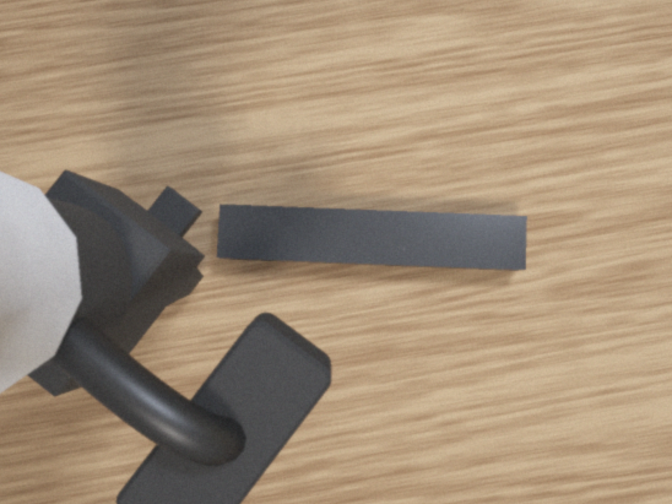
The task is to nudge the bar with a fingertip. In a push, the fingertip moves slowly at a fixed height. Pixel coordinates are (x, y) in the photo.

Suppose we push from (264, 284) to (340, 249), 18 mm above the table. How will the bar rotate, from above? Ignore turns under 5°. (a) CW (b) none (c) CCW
a
